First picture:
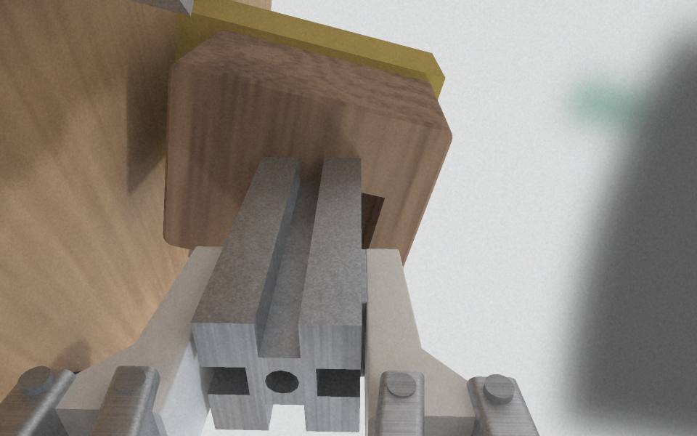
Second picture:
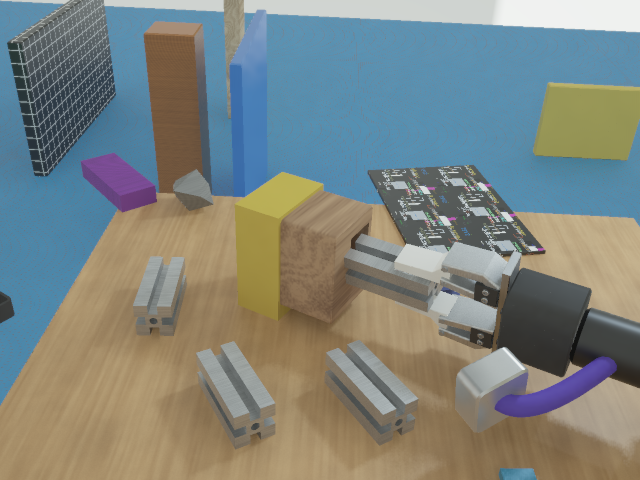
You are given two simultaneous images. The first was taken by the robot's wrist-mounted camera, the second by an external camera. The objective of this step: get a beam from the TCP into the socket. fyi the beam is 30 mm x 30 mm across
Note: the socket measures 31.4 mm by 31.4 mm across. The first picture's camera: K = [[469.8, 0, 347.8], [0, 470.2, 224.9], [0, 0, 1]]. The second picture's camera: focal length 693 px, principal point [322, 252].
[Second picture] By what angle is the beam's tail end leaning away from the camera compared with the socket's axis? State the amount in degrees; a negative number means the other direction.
-1
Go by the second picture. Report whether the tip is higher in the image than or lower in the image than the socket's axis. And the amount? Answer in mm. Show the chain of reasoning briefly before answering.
Tip at [353, 258], socket at [359, 246]
Gap along the axis ≈ 0.4 mm
Pushed straight in, it lands at [353, 258]
Its miss has a component of 12.8 px down in the image
Scale that way ≈ 1.23 px/mm
Offset = 12.8 / 1.23 = 10.4 mm
Answer: lower, 10.4 mm
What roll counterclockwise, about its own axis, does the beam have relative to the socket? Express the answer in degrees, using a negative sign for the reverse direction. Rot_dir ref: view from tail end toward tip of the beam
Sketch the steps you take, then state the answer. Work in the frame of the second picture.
Across its tip, its midline runs from [344, 270] to [362, 246]
Matched to the socket, that would run from [344, 267] to [362, 250]
So it's rolled about 13° counterclockwise
Answer: 13
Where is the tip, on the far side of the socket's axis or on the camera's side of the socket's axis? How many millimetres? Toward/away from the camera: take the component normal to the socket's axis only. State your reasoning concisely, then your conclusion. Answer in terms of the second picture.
The second picture: tip at [353, 258], socket at [359, 246]
The first picture: tip at [313, 200], socket at [326, 227]
Let g be the gap along the axis, d the offset away from the second picture's camera, and s the offset downward in the second picture
s ≈ 10.4 mm
In the second picture it looks -1.0 mm out along the axis: 0.93 g + 0.36 d = -1.0
In the first picture it looks -5.2 mm across the axis (right is positive): -0.66 d - 0.75 s = -5.2
Solving: g = 0.4 mm, d = -3.9 mm
Answer: camera's side, 3.9 mm
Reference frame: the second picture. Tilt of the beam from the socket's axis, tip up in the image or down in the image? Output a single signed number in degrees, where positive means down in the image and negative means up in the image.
0
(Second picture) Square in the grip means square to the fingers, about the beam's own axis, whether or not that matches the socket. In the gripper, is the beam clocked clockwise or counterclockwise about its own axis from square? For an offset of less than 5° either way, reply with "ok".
ok
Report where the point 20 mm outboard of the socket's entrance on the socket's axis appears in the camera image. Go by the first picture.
[322, 263]
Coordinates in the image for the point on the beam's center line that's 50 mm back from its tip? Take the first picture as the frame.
[295, 305]
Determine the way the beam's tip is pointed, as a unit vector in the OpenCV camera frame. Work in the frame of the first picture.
[0.02, -0.53, 0.85]
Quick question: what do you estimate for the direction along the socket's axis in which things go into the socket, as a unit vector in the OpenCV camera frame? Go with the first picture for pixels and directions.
[0.03, -0.53, 0.84]
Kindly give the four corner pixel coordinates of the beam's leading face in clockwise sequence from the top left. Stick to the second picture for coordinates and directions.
[361, 233], [363, 259], [346, 283], [343, 257]
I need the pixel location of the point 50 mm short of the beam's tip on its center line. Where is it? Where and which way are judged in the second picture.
[410, 277]
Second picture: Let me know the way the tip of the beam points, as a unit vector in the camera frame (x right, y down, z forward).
[-0.86, -0.30, 0.41]
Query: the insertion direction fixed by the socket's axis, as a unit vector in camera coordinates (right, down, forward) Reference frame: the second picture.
[-0.87, -0.30, 0.40]
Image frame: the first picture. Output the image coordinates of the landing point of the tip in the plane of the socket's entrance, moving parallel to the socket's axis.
[313, 200]
